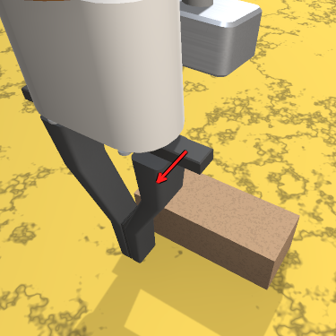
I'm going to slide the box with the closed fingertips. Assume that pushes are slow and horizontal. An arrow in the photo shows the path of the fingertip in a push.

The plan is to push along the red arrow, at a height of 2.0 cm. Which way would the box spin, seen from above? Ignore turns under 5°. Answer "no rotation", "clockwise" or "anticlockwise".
anticlockwise
